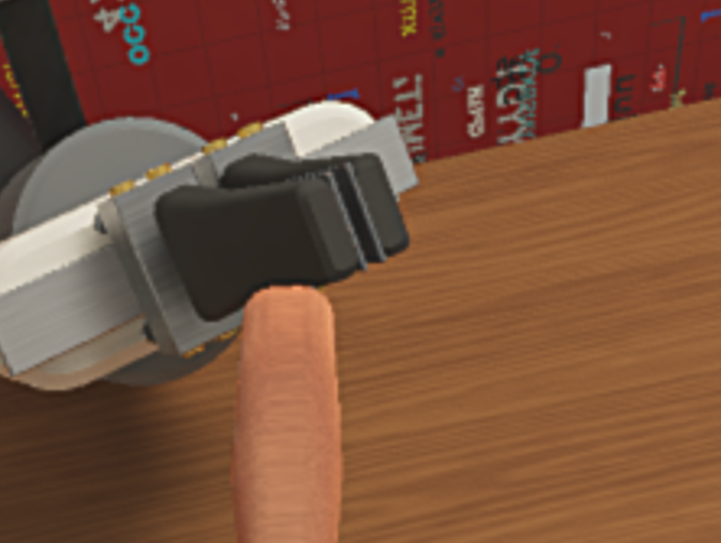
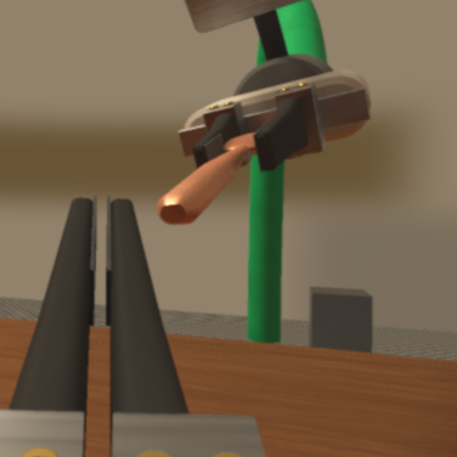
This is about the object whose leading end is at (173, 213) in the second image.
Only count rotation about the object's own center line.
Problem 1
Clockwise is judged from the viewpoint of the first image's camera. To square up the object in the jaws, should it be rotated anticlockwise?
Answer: no
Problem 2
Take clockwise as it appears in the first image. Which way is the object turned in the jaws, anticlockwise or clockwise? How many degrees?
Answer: anticlockwise, 3 deg
